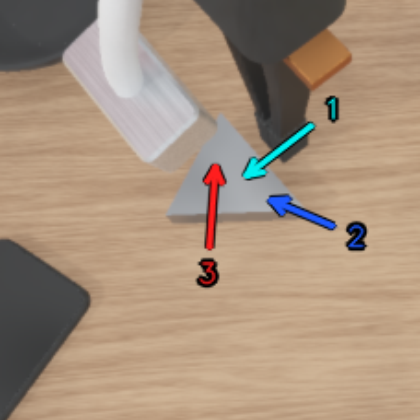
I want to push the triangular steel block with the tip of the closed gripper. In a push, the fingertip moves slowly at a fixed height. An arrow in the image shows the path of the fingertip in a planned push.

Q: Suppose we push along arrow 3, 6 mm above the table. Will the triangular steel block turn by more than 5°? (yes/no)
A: yes

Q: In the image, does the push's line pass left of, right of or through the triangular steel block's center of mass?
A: Left of it

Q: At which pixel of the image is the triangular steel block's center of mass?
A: (232, 183)

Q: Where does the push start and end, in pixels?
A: From (209, 246) to (215, 167)
